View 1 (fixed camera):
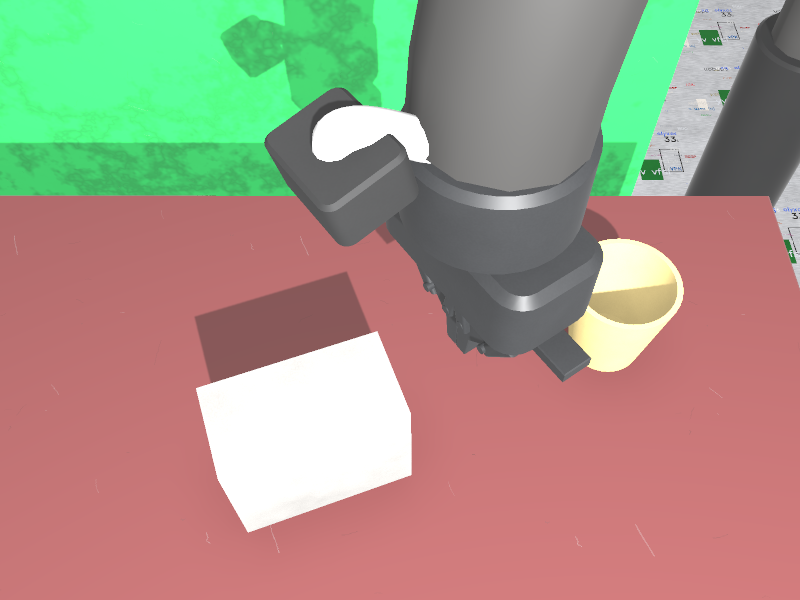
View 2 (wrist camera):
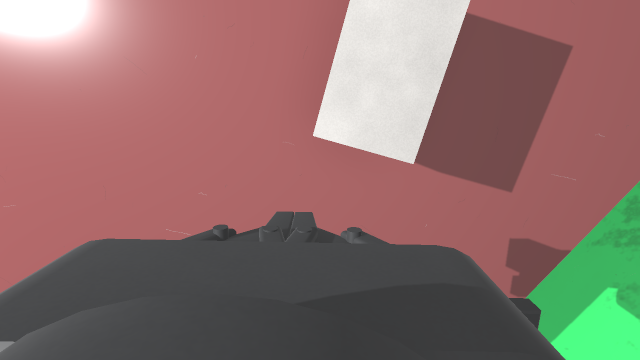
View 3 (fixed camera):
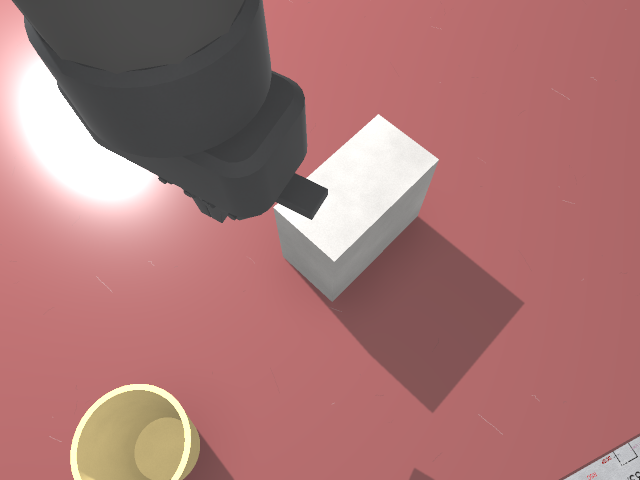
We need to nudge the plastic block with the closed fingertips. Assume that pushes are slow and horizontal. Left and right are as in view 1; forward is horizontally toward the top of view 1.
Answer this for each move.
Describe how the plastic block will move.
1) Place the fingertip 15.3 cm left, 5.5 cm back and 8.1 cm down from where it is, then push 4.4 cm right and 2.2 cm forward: It slides, and turns counterclockwise by about 15° (seen from above).
